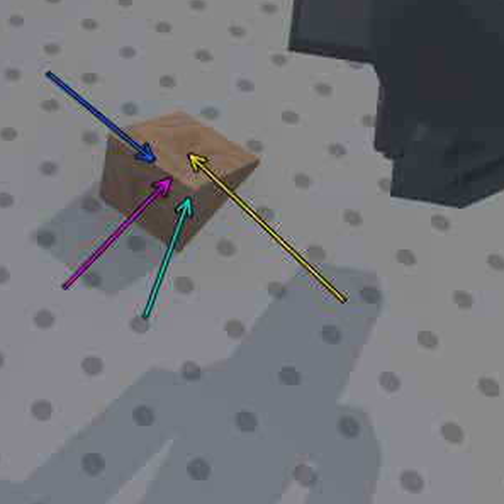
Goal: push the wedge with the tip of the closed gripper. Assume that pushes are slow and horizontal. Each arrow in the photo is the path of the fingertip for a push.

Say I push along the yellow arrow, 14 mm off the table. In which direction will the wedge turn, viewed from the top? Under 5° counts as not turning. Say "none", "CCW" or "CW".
CCW
